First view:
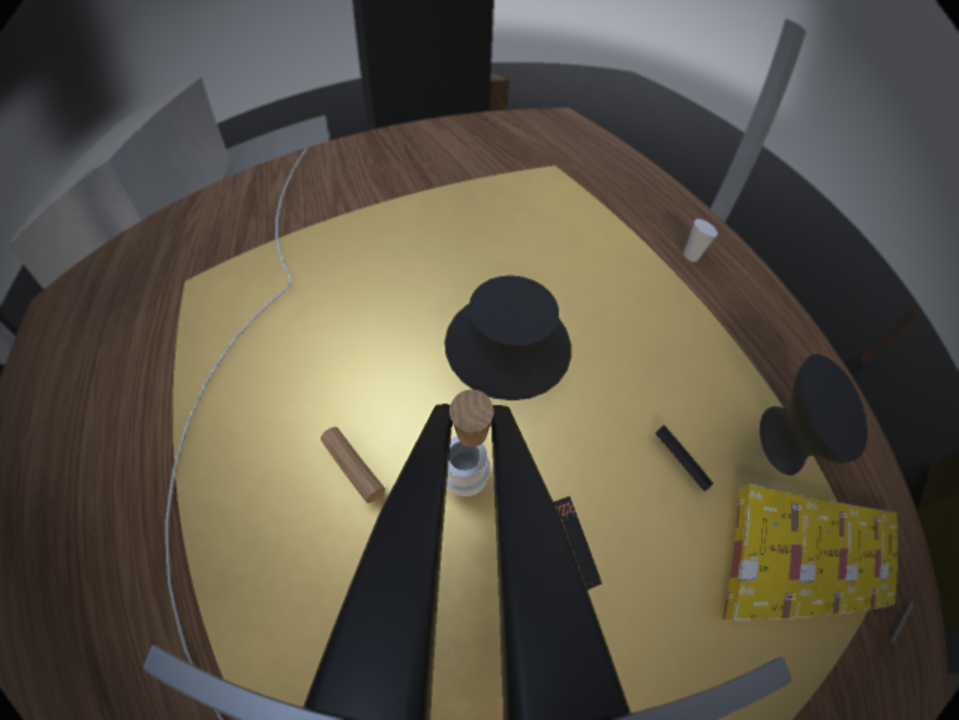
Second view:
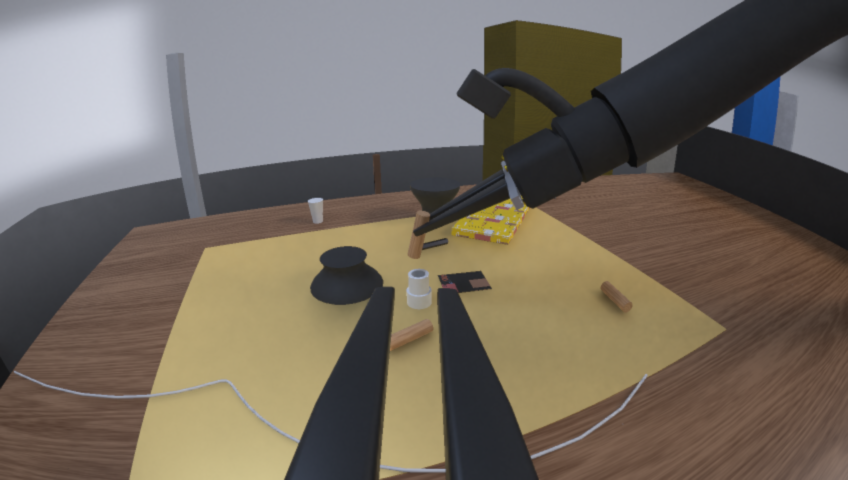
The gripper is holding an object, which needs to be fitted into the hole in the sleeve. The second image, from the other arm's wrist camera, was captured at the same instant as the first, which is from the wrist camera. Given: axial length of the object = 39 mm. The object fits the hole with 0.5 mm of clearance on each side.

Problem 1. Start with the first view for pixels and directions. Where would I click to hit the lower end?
[472, 431]

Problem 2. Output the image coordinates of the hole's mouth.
[464, 455]

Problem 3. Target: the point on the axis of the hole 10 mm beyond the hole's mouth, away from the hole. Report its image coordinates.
[464, 447]

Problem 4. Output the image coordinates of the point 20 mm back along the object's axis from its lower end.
[471, 422]

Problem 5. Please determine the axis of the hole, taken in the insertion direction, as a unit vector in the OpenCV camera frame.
[-0.03, 0.54, 0.84]

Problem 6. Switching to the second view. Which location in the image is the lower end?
[413, 255]

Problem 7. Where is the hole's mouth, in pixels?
[418, 273]

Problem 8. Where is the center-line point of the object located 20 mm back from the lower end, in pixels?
[418, 234]

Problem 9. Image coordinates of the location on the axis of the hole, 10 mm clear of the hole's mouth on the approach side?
[418, 263]

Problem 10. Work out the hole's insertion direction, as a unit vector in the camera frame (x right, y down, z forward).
[0.02, 0.91, 0.41]

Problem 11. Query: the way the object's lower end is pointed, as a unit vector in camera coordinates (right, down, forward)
[-0.21, 0.87, 0.44]

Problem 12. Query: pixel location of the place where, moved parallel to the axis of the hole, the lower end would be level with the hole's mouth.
[414, 271]

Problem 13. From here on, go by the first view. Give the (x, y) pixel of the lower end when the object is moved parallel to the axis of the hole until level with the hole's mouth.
[471, 445]

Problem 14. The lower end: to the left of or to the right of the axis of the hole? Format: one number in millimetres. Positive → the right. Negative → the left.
3.0

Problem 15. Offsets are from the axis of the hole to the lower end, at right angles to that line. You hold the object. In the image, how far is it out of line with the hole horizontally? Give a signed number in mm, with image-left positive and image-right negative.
-3.0 mm

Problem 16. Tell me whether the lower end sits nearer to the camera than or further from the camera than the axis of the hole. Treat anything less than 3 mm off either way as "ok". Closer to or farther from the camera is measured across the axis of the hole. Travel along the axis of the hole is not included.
further

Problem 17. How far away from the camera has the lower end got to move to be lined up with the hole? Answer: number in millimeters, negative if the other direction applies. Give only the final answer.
-4.0

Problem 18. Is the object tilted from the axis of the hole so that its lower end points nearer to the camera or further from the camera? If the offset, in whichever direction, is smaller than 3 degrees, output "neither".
further

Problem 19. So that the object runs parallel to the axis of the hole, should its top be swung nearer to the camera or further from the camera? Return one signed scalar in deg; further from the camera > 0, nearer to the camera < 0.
13

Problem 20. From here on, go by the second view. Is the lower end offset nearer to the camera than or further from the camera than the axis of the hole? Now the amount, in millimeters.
3.5 mm further

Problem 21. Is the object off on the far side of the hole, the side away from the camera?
Yes
